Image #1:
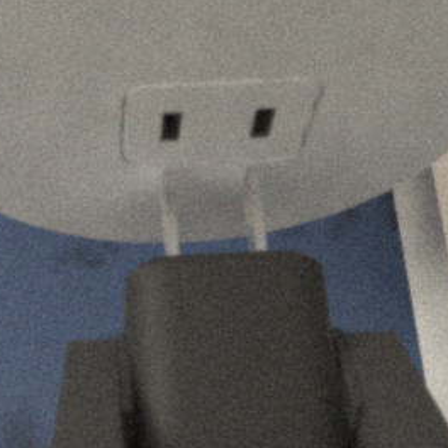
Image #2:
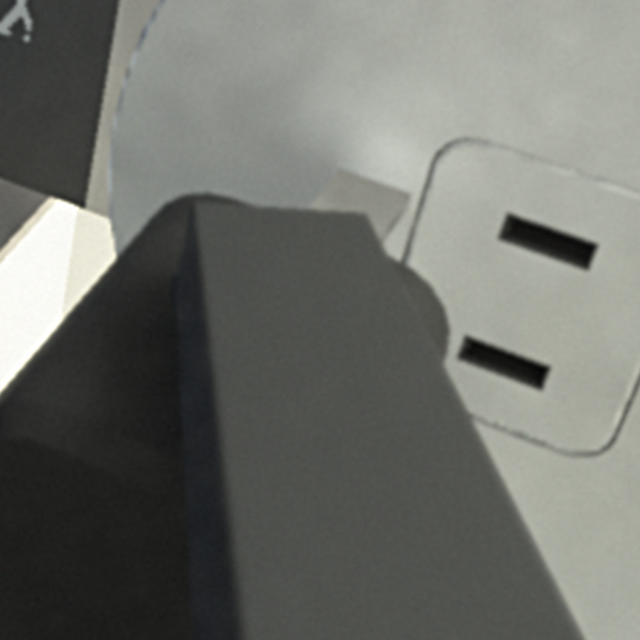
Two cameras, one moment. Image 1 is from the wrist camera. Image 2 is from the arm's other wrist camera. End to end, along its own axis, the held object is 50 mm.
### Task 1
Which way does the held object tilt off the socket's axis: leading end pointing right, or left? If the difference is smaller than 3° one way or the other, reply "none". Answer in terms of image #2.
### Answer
none

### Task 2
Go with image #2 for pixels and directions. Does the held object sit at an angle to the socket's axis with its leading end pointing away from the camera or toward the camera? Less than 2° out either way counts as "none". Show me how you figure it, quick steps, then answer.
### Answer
Leading end at (358, 247)
50 mm back along its center line: (101, 605)
If it were straight, that would be at (108, 597)
The difference has a component of 10.7 px away from the camera
At about 9.78 px/mm, that's 10.7 / 9.78 = 1.1 mm
Its back end leans asin(1.1 / 50) = 1° that way, so its leading end points toward the camera
Answer: none

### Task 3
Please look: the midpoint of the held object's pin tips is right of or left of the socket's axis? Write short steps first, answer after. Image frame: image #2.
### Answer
Leading end at (358, 247), socket at (524, 303)
Gap along the axis ≈ 0.3 mm
Pushed straight in, it lands at (359, 245)
Its miss has a component of 170.9 px left
Scale that way ≈ 12.14 px/mm
Offset = 170.9 / 12.14 = 14.1 mm
Answer: Left

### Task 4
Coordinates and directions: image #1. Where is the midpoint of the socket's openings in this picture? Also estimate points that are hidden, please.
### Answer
(216, 125)

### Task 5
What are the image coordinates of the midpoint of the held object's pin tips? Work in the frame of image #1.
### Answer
(207, 177)

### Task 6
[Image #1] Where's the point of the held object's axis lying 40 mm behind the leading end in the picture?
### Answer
(231, 429)

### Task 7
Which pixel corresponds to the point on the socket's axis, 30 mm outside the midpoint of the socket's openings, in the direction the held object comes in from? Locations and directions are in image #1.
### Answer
(231, 324)

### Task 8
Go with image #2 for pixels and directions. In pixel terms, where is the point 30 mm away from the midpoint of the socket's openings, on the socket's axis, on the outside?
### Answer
(406, 510)

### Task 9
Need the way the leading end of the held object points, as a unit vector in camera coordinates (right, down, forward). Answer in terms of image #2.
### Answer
[0.53, -0.56, 0.64]

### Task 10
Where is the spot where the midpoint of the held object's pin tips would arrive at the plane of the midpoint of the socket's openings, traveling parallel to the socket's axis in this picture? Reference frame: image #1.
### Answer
(207, 175)

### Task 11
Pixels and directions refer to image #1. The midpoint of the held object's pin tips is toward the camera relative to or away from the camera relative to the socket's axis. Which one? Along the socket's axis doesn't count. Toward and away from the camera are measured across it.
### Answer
Away
